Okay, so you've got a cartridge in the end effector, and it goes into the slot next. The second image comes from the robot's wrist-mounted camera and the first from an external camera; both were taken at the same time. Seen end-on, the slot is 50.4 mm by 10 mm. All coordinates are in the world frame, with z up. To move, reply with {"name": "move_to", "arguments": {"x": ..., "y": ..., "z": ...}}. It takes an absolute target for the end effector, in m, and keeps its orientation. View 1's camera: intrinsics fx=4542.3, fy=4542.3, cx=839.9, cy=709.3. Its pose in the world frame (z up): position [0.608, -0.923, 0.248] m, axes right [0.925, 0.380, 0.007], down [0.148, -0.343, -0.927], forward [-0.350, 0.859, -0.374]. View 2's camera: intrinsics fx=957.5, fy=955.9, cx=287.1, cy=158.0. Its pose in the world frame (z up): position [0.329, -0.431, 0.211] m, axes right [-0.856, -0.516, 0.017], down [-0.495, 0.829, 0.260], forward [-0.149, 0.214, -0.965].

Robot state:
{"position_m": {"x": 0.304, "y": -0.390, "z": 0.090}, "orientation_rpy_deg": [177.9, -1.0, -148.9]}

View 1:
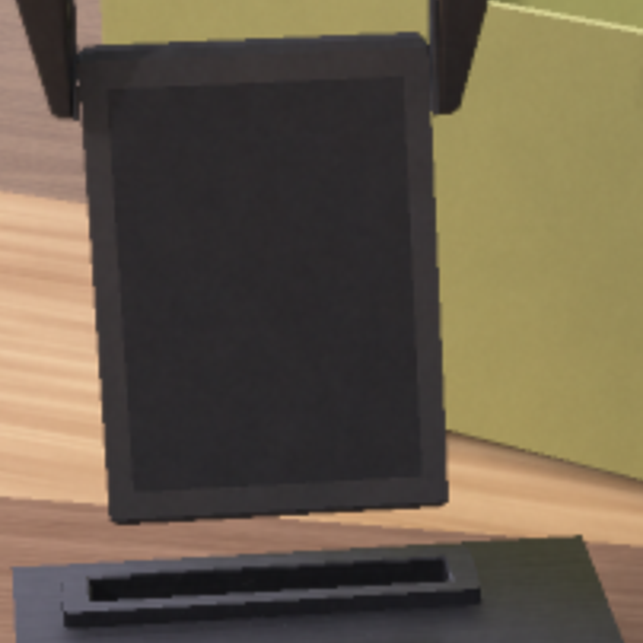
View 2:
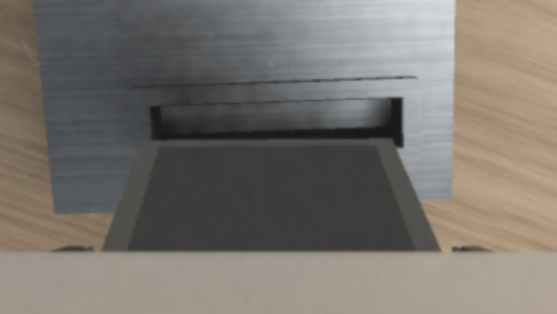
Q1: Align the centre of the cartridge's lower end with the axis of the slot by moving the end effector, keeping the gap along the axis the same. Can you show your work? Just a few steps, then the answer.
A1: Now at {"x": 0.304, "y": -0.390, "z": 0.090}
Move by {"x": 0.000, "y": -0.004, "z": 0.000}
x: 0.304 + 0.000 = 0.304
y: -0.390 - 0.004 = -0.394
z: 0.090 + 0.000 = 0.090
=> {"name": "move_to", "arguments": {"x": 0.304, "y": -0.394, "z": 0.090}}
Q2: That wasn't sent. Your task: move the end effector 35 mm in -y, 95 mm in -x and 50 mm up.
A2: {"name": "move_to", "arguments": {"x": 0.209, "y": -0.425, "z": 0.140}}
